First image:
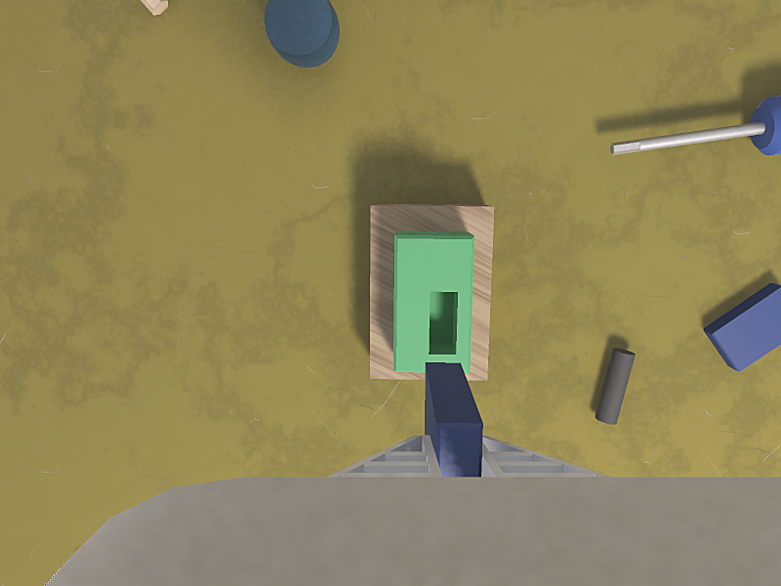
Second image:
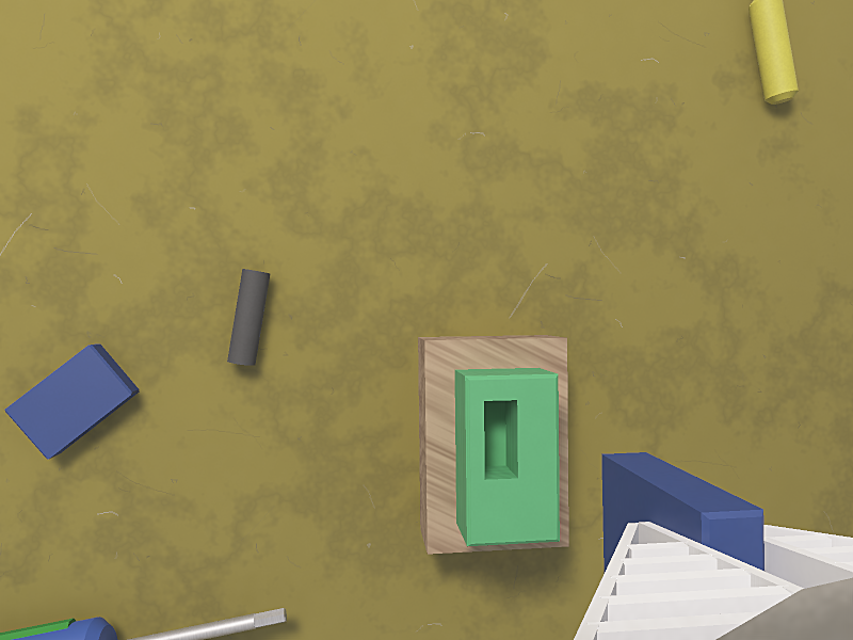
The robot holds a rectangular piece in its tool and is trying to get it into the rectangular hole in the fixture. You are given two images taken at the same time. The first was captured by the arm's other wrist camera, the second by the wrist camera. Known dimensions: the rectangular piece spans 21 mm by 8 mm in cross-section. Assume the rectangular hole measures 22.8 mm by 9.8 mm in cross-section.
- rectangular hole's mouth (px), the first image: [443, 323]
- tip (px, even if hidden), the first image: [441, 405]
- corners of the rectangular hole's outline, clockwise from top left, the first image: [430, 291], [458, 291], [456, 354], [428, 354]
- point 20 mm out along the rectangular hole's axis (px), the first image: [447, 337]
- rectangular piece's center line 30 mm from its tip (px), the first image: [456, 469]
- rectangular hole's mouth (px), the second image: [501, 439]
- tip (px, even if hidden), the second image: [623, 512]
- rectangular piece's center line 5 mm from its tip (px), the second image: [635, 521]
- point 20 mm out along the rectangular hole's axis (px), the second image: [518, 455]
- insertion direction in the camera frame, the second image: [-0.11, -0.02, 0.99]
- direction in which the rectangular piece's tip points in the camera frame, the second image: [-0.09, 0.00, 1.00]
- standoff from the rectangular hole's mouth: 73 mm
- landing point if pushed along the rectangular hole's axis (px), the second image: [519, 431]
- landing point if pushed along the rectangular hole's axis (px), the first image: [428, 329]
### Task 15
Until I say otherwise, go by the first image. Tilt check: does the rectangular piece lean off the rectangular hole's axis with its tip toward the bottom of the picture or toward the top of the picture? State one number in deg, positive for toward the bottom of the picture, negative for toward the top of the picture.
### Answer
-1
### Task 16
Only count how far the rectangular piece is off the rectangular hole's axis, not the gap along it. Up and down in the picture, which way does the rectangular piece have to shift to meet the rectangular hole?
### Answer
Up
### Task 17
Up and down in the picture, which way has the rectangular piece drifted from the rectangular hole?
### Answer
Down
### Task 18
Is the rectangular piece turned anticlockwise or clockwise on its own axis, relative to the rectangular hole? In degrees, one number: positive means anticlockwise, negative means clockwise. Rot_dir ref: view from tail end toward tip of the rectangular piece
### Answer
0
